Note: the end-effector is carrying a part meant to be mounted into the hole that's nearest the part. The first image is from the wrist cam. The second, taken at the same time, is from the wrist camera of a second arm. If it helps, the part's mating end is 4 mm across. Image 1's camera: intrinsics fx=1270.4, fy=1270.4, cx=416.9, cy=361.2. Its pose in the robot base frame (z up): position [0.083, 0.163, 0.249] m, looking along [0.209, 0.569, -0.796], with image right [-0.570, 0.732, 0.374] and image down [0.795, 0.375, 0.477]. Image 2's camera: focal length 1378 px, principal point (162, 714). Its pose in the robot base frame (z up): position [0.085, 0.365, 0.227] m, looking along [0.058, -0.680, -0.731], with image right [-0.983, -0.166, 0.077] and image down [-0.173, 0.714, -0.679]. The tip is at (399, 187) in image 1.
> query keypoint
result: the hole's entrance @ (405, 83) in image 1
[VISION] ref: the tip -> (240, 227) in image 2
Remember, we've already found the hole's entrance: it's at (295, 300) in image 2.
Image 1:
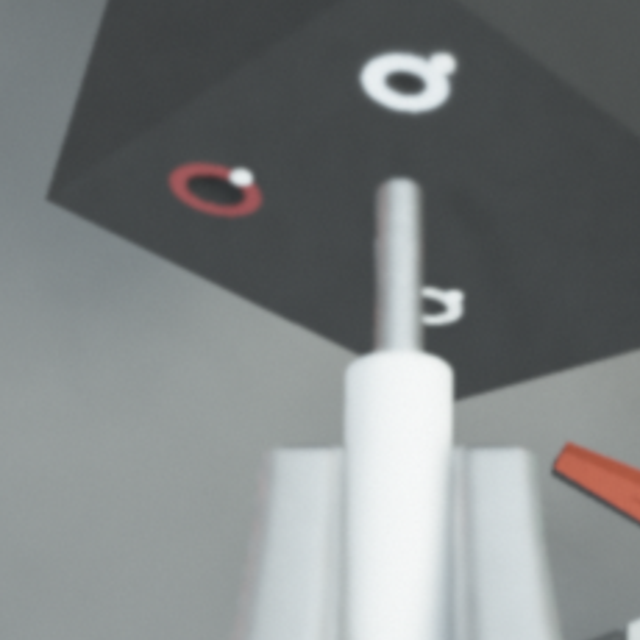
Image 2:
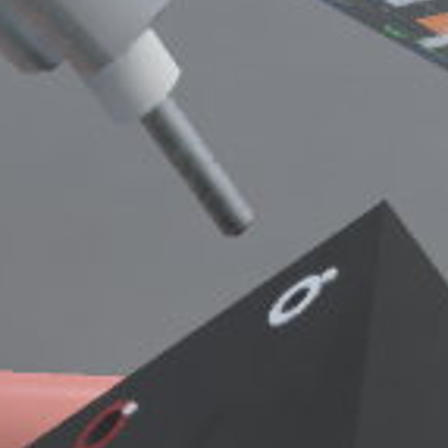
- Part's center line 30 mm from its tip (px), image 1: (397, 515)
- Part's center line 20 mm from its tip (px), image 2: (134, 80)
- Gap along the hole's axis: 11.1 mm
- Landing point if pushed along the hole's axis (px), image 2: (299, 300)
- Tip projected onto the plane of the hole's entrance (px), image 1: (418, 84)

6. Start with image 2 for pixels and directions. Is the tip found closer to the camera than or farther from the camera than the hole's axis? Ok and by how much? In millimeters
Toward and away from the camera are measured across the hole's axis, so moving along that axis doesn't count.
Closer, 1.1 mm

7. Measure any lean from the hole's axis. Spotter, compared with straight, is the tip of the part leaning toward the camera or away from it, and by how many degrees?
Away from the camera, 8°

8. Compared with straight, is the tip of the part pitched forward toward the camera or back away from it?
The tip is pitched back away from the camera.

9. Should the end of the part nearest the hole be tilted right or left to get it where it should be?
right

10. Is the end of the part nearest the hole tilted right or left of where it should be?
left

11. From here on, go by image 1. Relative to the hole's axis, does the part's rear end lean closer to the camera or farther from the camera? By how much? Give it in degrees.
Closer, 1°

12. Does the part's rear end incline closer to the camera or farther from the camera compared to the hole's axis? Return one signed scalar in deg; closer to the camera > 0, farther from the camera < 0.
1

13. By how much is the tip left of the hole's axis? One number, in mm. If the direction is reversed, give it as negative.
-1.2

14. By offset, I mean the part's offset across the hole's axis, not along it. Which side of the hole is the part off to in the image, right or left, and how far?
Right, 1.2 mm
